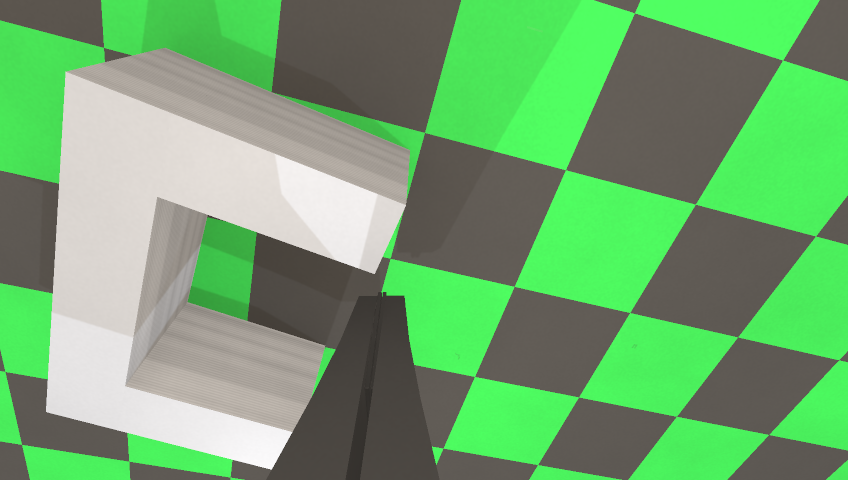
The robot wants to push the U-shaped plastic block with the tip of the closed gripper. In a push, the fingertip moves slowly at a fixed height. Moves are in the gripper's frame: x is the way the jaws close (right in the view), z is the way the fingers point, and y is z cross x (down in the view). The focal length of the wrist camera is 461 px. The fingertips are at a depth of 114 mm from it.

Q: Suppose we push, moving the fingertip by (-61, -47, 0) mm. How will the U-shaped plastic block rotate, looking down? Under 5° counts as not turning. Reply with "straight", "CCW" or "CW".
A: CCW

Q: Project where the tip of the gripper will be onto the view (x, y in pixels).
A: (67, 134)

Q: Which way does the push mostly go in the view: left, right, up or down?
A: left

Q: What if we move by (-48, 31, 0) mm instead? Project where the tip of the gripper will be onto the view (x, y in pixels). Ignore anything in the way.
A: (218, 407)

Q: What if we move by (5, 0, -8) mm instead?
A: (403, 340)

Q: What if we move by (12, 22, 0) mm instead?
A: (433, 384)

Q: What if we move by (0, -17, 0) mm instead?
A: (380, 262)

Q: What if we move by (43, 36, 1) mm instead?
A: (539, 417)
